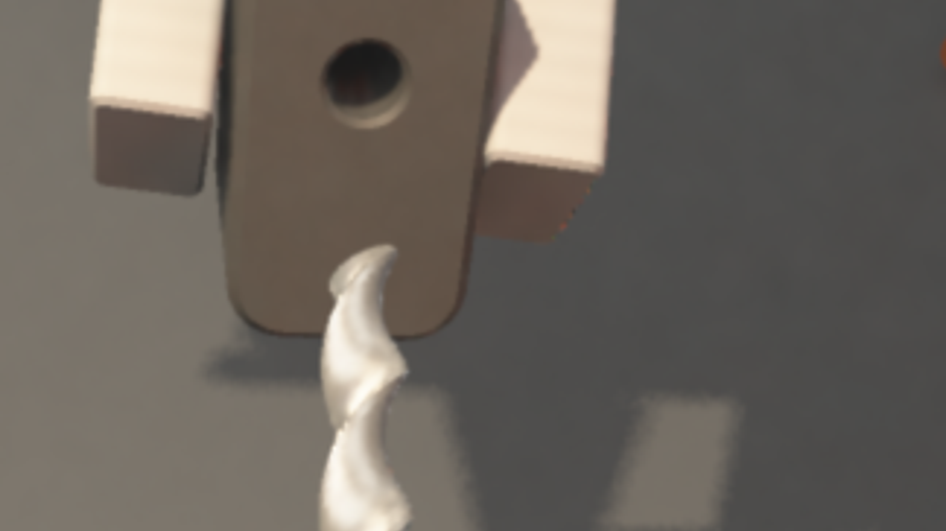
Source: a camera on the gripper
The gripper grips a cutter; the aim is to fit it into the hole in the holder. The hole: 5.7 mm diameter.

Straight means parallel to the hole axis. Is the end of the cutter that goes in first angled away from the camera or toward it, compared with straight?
toward
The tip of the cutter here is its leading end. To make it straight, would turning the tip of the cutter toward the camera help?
No
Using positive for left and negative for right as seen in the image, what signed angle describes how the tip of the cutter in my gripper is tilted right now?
-7°
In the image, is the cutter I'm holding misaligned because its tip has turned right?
Yes
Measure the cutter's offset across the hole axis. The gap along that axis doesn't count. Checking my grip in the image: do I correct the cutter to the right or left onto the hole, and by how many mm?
Right, 3.3 mm
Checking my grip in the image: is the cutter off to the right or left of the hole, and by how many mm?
Left, 3.3 mm
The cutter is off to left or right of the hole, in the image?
Left
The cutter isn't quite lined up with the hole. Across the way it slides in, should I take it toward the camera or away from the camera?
toward
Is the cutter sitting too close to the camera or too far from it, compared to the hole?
Too far
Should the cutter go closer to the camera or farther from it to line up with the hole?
Closer
